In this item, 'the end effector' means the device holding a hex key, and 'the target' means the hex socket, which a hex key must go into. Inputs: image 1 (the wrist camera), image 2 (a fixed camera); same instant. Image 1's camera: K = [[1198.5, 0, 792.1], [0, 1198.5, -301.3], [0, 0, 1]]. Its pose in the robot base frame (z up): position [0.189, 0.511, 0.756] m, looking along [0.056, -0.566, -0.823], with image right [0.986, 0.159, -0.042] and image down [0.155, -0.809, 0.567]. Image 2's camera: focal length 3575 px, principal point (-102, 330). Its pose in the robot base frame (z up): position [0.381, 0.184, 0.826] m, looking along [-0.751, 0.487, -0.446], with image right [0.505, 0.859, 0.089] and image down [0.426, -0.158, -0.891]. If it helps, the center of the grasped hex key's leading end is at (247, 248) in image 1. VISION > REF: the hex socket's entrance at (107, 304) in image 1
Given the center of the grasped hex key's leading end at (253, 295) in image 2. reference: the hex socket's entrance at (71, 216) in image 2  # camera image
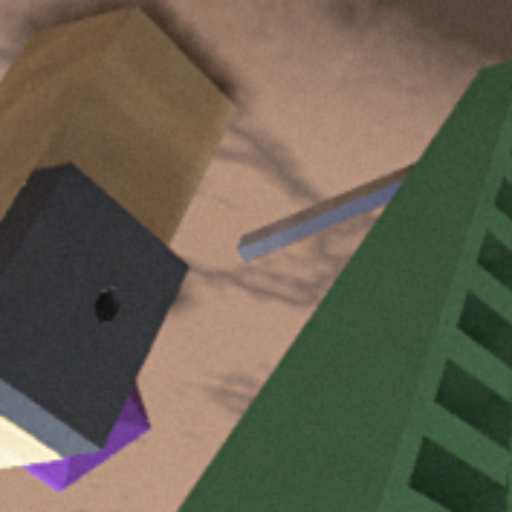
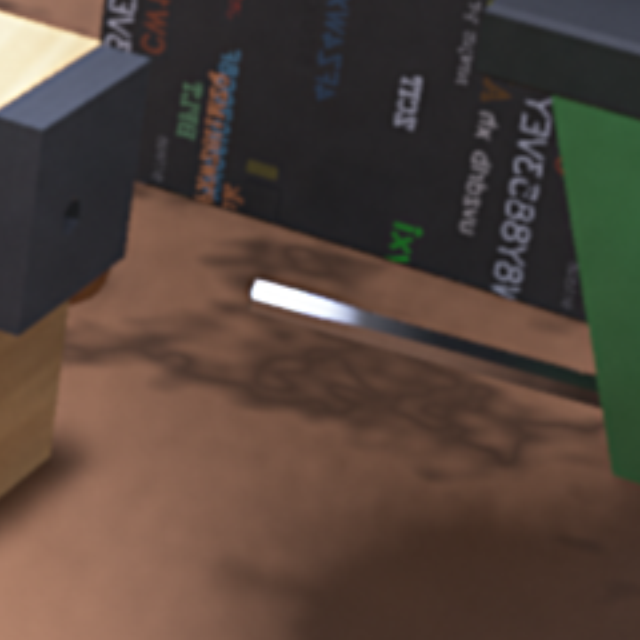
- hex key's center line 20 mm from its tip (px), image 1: (382, 191)
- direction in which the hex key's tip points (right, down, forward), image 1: [-0.86, 0.43, 0.28]
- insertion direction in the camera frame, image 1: [-0.94, 0.27, 0.23]
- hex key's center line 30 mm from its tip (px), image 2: (567, 383)
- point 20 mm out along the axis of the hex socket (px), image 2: (262, 277)
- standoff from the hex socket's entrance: 18.8 mm
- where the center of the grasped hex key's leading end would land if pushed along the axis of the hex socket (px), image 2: (74, 238)
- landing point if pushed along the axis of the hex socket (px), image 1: (112, 274)
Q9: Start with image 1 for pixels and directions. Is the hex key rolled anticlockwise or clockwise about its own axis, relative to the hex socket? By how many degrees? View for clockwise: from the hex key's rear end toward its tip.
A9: anticlockwise, 6°
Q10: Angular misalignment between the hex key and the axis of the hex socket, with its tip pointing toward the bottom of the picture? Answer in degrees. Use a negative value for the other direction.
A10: +9
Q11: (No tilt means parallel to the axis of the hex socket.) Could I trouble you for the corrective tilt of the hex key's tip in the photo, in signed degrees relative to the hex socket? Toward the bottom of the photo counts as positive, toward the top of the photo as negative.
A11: -9°
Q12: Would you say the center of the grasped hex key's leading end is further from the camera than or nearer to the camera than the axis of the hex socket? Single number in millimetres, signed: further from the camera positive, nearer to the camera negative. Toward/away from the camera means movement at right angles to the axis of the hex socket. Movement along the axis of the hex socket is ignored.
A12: +0.5
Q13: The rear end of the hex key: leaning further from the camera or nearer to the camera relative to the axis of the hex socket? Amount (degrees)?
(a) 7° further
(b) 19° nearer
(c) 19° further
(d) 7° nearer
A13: d
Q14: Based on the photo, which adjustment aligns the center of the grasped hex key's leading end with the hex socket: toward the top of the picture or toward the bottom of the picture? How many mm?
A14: down, 3.2 mm
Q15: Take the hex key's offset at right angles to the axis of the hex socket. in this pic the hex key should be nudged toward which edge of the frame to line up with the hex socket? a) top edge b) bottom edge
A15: b
